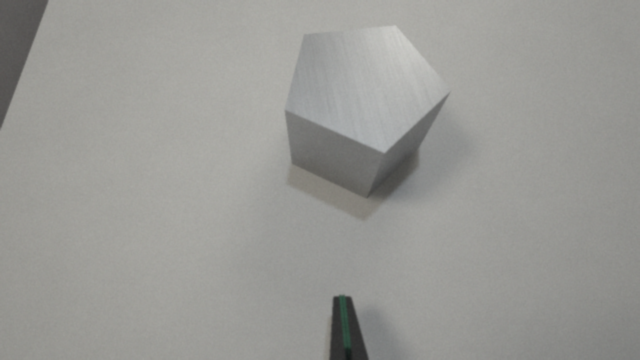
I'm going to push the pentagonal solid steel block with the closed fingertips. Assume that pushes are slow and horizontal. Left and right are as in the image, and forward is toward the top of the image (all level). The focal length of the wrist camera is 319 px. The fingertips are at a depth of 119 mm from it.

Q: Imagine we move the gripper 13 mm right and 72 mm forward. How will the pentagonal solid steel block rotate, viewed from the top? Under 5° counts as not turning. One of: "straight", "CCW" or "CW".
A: CCW
